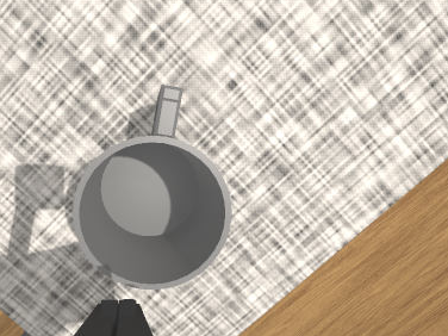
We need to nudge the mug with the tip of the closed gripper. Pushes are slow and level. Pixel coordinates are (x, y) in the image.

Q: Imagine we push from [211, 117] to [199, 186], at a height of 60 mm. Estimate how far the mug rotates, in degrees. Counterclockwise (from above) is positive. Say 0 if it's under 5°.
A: -24
